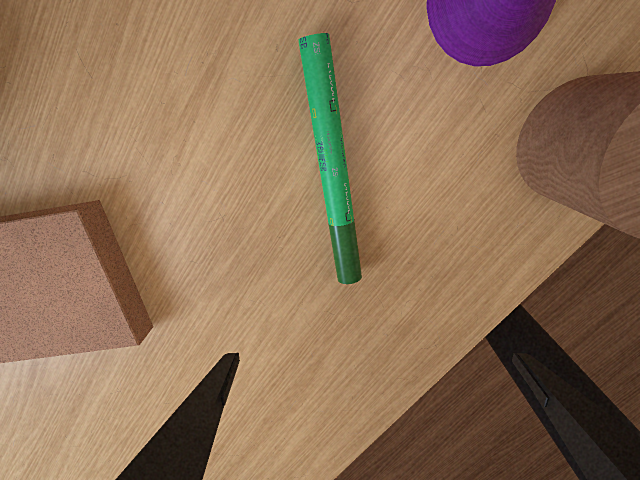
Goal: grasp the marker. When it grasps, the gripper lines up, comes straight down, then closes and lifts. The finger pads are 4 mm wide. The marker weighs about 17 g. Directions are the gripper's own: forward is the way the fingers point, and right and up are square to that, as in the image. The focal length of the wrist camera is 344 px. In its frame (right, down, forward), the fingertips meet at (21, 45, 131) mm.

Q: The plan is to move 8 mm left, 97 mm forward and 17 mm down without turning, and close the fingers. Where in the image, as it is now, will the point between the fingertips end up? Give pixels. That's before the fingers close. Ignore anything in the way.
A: (341, 275)

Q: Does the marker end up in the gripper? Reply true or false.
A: true
